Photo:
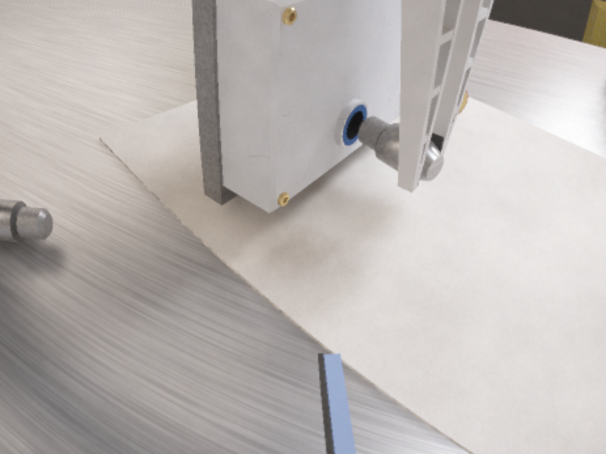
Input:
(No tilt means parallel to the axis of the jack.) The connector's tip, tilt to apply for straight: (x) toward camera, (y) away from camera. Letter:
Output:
x
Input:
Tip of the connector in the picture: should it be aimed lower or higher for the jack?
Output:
lower
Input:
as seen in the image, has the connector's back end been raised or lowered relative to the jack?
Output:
it's been lowered.
